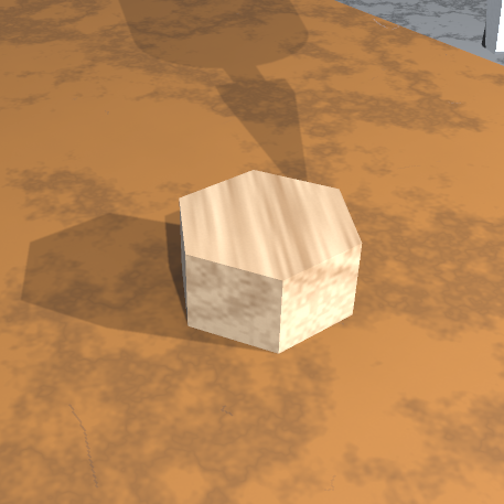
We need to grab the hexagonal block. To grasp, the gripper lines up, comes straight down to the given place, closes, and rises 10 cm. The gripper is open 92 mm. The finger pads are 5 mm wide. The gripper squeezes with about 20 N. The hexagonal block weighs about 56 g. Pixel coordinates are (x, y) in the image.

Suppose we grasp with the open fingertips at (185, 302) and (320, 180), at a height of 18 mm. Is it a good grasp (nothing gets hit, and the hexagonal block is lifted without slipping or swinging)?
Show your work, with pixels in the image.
Way in: clear.
The fingers overlap it by 13 mm from their tips.
Width at the pads: 58 mm
Once gripped, the pads press on it about 5° from head-on.
Weight: about 56 g
Center of mass: (265, 256), 7 mm horizontally from the middle of where it's gripped
The pads can hold that.
Answer: Yes.
